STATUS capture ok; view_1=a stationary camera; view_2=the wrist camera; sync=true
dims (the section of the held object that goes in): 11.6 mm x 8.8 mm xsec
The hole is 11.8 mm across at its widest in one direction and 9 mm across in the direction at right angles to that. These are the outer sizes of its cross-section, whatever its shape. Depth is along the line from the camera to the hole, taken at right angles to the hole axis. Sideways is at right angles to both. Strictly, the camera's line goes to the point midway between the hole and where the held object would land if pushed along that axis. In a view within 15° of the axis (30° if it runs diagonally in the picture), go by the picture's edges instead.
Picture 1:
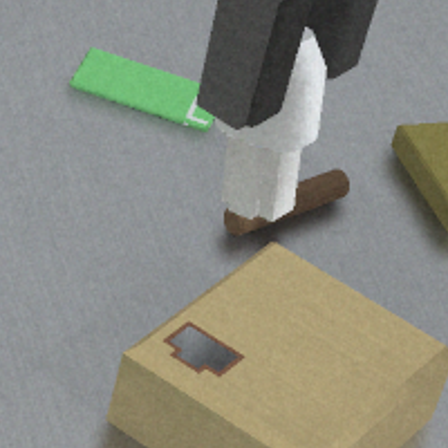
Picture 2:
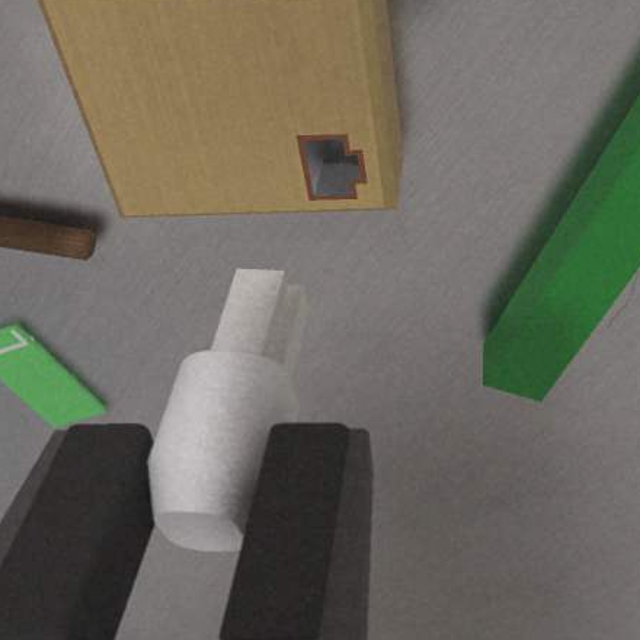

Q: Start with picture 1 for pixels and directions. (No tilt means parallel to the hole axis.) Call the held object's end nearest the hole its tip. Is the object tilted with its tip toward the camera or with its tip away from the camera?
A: It's tilted 8.3° with its tip toward the camera.
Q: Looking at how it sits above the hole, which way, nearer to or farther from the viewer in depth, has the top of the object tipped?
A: Away from the viewer
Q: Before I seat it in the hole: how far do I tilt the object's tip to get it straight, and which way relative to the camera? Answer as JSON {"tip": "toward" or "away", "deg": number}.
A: {"tip": "away", "deg": 8.3}
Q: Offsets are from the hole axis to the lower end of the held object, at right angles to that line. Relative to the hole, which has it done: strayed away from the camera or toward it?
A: away
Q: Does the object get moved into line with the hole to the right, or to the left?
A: left
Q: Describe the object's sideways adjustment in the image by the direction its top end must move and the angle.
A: Right, 8.6°
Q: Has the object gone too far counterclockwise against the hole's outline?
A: No
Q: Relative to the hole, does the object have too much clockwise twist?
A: Yes.
